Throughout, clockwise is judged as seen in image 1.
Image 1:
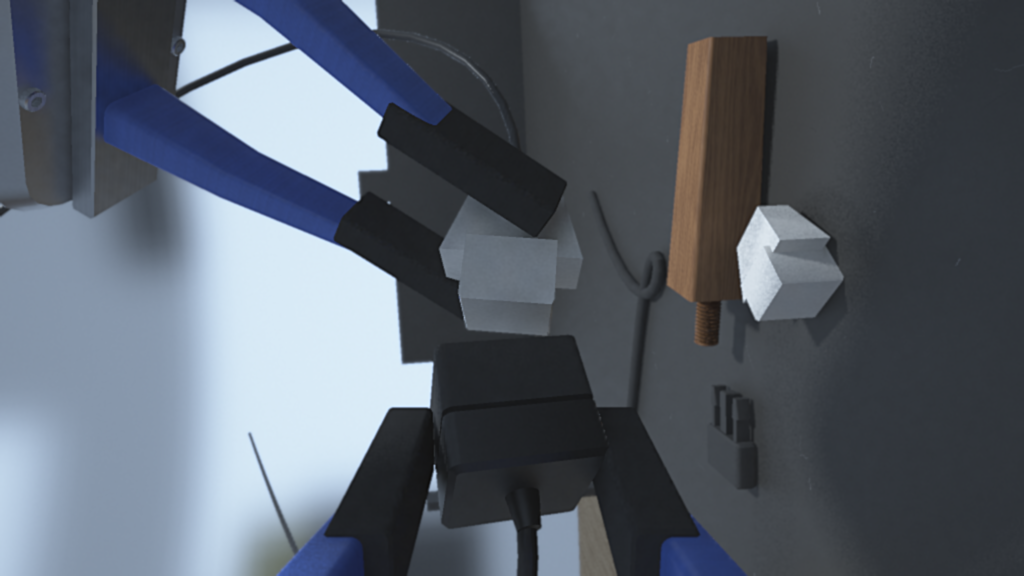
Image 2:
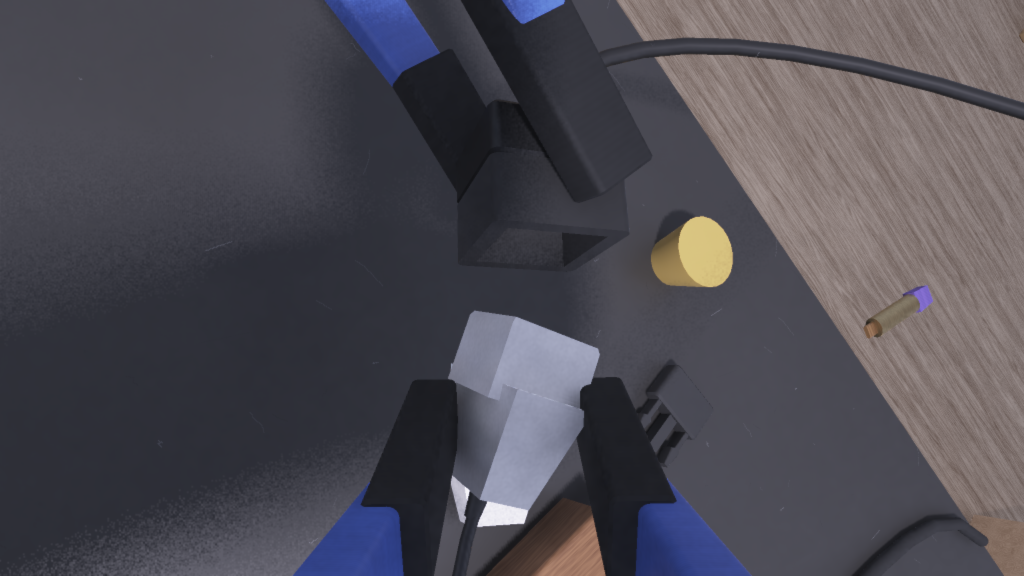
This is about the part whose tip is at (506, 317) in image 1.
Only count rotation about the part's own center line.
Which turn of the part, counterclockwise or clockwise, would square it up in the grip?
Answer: clockwise
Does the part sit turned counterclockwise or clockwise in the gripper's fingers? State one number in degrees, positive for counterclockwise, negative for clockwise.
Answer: 29
